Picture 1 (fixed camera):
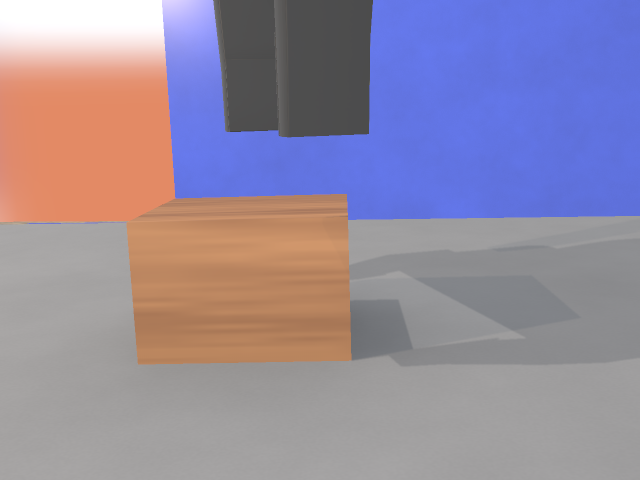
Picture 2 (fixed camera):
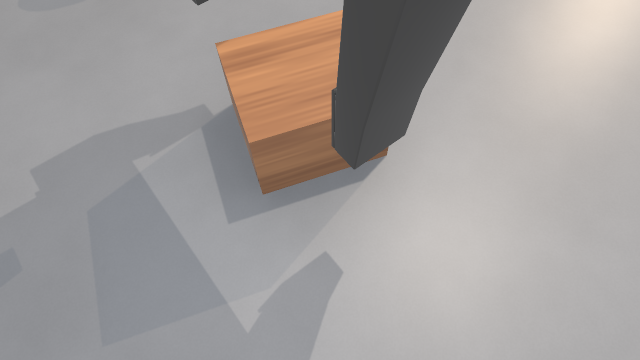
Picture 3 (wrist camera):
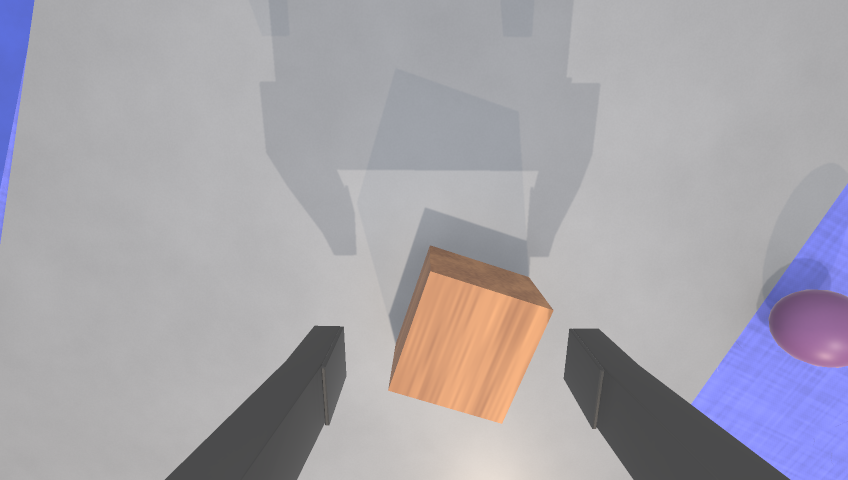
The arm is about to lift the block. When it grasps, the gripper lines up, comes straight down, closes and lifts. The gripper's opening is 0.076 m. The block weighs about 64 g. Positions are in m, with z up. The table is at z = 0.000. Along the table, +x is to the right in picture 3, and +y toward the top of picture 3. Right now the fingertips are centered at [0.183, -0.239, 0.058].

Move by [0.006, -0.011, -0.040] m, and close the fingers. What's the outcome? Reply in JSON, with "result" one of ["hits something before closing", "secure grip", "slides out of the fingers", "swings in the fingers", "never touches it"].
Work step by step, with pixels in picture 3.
Open fingertips: [378, 325] and [545, 326]
Their height above the table: 0.018 m
Way in: clear.
The fingers overlap it by 0.019 m from their tips.
Width at the pads: 0.058 m
Once gripped, the pads press on it about 15° from head-on.
Weight: about 64 g
Center of mass: [463, 329], 0.002 m horizontally from the middle of where it's gripped
The pads can hold that.
Answer: {"result": "secure grip"}

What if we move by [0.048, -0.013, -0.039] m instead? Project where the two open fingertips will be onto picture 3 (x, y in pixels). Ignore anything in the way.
[471, 332] and [640, 334]
